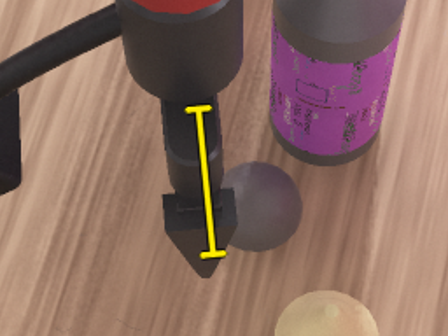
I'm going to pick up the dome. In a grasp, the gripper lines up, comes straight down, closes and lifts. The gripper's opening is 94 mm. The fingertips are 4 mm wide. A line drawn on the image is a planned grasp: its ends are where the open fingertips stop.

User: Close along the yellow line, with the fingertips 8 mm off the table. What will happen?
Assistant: A finger catches its edge, and pushes it aside.
